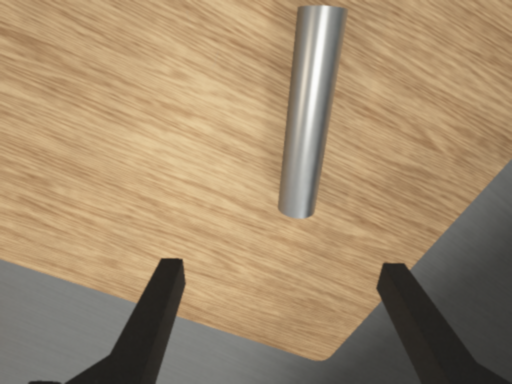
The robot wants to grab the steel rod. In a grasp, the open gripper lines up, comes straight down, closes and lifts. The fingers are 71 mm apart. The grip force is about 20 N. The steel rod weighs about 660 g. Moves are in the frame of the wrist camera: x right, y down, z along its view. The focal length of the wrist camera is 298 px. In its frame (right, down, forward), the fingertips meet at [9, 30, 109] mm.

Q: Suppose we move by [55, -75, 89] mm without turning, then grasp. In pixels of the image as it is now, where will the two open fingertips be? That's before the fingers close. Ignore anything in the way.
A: [299, 122] and [405, 125]

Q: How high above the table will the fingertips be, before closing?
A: 16 mm

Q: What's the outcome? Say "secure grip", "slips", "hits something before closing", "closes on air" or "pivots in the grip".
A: hits something before closing

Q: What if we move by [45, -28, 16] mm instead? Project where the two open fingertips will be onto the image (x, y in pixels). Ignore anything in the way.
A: [302, 194] and [472, 197]

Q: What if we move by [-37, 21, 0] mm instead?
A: [83, 330] and [278, 335]

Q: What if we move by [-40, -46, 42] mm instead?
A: [125, 158] and [265, 161]

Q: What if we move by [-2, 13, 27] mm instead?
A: [194, 284] and [350, 288]

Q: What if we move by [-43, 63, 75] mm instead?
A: [143, 341] and [259, 343]

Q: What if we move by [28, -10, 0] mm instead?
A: [260, 245] and [455, 250]

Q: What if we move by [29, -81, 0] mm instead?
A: [264, 51] and [459, 55]
